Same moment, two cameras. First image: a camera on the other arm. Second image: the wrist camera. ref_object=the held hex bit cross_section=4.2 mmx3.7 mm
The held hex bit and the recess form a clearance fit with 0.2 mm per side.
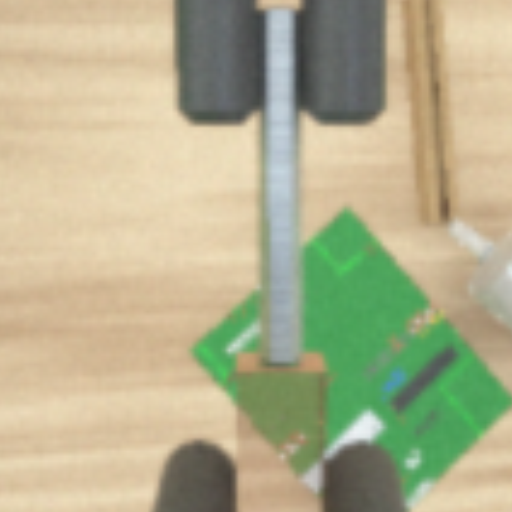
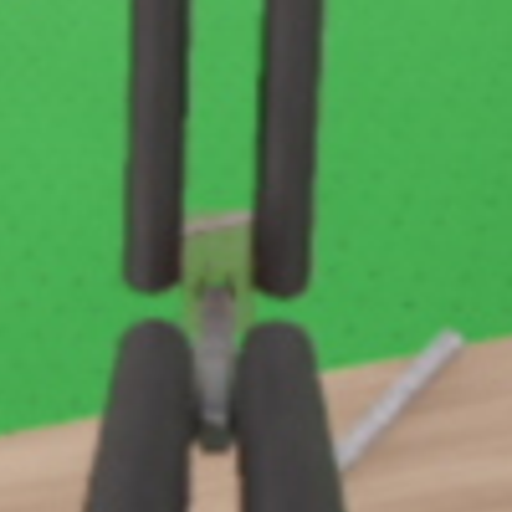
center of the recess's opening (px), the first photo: (280, 362)
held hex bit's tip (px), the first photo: (280, 360)
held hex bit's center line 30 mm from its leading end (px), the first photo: (279, 51)
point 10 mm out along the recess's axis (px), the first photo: (279, 261)
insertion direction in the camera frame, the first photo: [0.00, 0.99, 0.15]
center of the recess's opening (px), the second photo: (215, 300)
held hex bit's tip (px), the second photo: (215, 300)
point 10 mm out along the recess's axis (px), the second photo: (215, 333)
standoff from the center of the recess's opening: 0 mm
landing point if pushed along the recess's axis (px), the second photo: (215, 300)
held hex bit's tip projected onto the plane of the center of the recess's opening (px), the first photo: (280, 362)

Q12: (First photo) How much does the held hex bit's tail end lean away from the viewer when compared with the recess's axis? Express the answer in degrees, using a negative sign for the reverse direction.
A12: 0

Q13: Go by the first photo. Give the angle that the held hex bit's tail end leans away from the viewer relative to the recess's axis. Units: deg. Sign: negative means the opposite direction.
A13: 0

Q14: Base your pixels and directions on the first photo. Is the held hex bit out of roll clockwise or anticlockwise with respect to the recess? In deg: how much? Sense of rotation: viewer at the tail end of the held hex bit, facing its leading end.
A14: Can't tell exactly from this view: probably between 20 degrees clockwise and 15 degrees anticlockwise. I'd look again from closer, or from another side.

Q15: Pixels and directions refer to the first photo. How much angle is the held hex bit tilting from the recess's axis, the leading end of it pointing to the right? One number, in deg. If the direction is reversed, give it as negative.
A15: 0

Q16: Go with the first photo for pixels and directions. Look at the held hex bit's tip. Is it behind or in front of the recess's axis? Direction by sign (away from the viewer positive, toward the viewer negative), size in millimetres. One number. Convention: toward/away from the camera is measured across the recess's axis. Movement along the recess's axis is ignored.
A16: 0

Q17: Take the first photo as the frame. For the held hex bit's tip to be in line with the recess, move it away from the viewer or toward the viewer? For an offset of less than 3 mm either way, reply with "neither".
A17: neither
